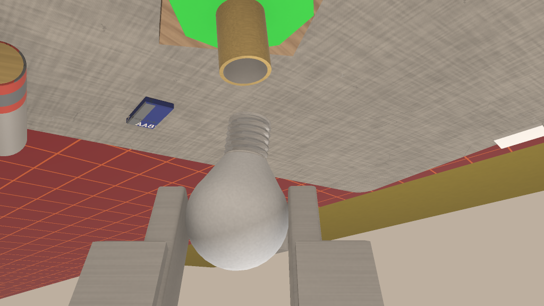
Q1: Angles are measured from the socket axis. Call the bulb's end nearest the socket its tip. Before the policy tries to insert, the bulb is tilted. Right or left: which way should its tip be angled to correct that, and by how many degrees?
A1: Left, 11 degrees
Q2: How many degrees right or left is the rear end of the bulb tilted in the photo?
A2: 11° left.
